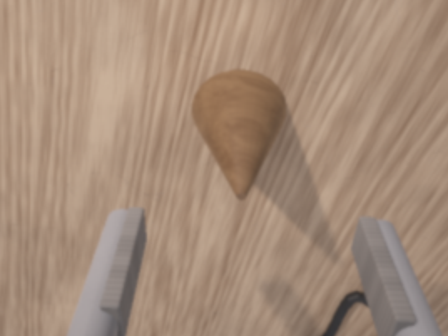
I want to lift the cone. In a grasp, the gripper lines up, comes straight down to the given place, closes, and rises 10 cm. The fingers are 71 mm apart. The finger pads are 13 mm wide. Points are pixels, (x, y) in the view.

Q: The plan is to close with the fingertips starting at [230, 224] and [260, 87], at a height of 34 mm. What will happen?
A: It's held firmly, and lifts cleanly.
